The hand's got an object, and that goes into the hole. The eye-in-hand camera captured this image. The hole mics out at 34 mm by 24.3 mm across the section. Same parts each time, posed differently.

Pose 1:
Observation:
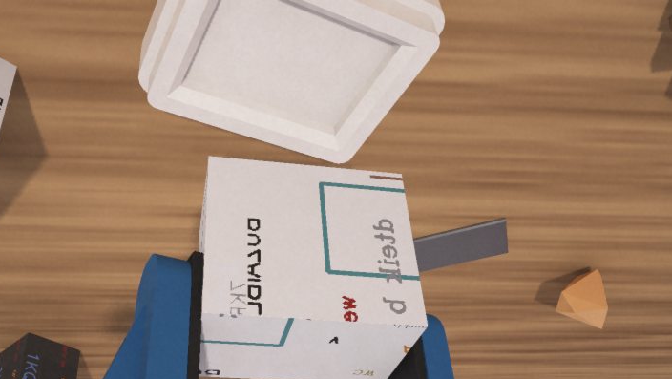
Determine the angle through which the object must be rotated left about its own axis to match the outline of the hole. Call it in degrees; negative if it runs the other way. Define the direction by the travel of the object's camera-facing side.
-16
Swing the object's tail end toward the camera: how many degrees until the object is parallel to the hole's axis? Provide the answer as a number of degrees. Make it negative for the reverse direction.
2
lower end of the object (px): [294, 205]
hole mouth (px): [289, 72]
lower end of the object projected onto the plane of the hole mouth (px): [283, 84]

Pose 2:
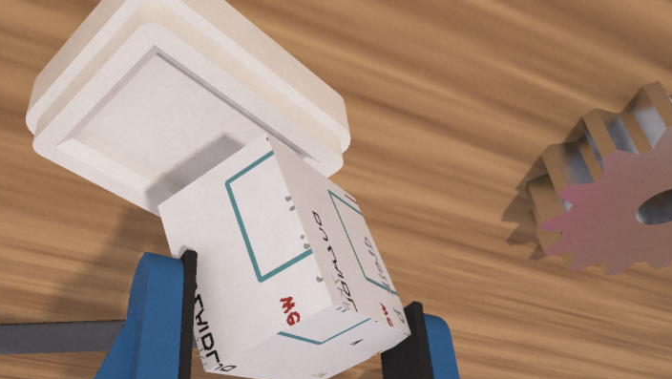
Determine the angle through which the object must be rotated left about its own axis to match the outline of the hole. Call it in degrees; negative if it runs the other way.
11
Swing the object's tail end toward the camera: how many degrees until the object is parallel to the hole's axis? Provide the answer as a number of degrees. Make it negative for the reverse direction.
8
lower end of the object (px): [264, 201]
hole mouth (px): [192, 155]
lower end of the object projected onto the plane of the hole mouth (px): [260, 132]

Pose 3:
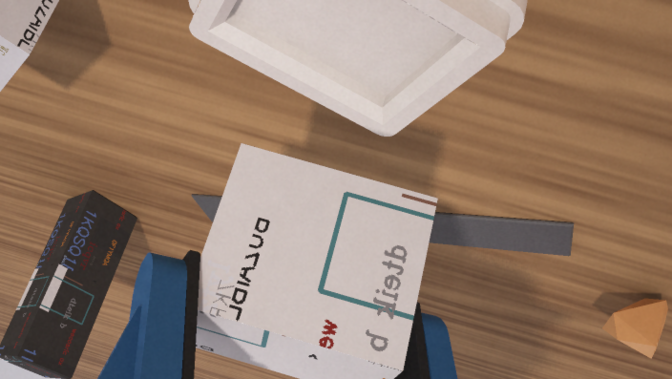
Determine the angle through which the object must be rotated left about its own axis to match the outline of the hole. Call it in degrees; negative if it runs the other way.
-20
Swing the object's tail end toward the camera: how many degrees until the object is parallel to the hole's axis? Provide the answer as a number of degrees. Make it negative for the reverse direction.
-1
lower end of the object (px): [328, 202]
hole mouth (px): [334, 38]
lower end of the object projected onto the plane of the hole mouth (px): [368, 63]

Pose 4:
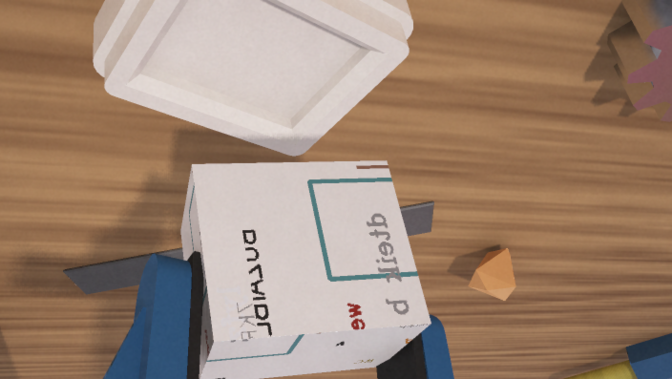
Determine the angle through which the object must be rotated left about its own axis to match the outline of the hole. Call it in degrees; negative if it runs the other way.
-23
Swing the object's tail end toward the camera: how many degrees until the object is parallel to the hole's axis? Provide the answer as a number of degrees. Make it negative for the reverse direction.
4
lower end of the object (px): [278, 197]
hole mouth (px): [257, 70]
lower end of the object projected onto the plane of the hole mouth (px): [259, 67]

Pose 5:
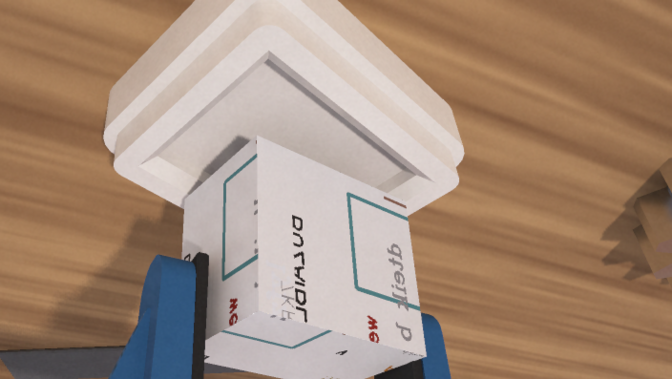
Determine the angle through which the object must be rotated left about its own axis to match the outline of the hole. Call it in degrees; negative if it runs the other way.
-8
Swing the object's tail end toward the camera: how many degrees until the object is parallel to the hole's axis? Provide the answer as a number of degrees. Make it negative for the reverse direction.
8
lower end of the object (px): [295, 200]
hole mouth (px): [291, 175]
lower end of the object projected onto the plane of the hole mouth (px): [294, 189]

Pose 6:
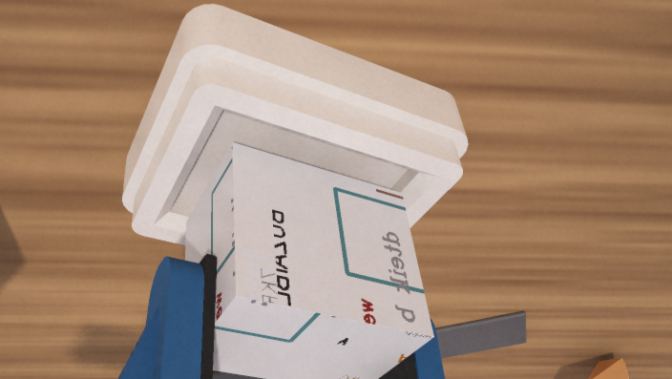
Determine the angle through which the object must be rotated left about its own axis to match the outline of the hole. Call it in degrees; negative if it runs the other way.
0
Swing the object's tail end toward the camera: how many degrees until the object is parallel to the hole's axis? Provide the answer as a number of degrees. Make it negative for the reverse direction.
0
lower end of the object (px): [292, 207]
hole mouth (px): [291, 201]
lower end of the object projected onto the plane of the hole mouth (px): [291, 201]

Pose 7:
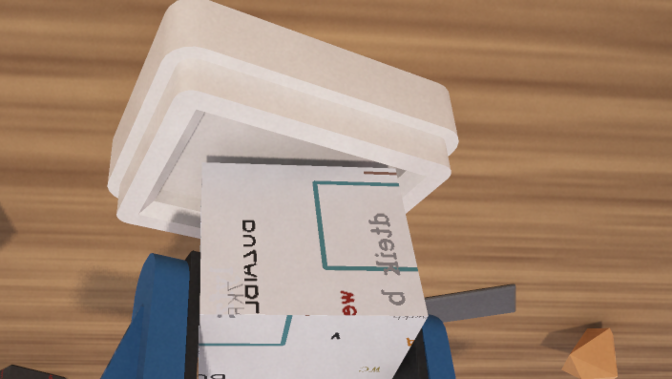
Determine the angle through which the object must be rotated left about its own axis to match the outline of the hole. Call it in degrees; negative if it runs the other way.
-20
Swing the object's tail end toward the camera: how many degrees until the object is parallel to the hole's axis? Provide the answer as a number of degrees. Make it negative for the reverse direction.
-7
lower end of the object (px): [291, 207]
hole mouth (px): [277, 196]
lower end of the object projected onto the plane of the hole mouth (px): [291, 199]
